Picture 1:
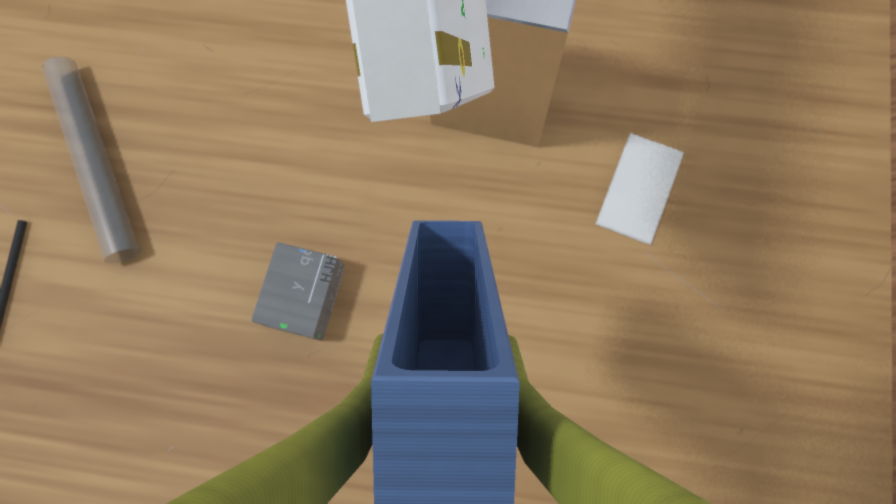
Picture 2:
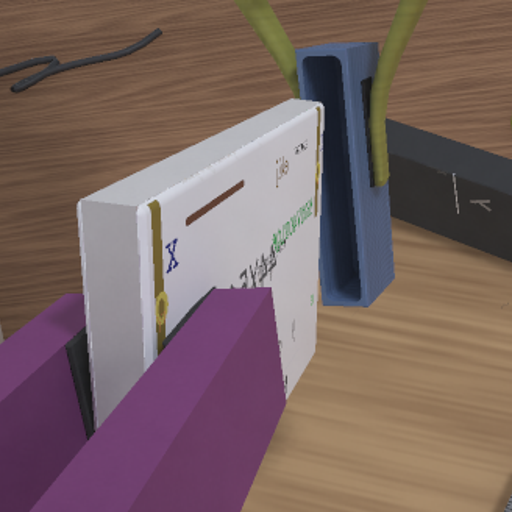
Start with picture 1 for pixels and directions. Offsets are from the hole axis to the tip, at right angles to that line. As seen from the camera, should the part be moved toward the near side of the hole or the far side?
near

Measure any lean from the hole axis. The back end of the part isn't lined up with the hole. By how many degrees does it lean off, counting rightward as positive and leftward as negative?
-8°

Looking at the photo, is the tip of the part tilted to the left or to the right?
To the right.

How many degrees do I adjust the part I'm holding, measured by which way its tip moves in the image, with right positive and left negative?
-8°
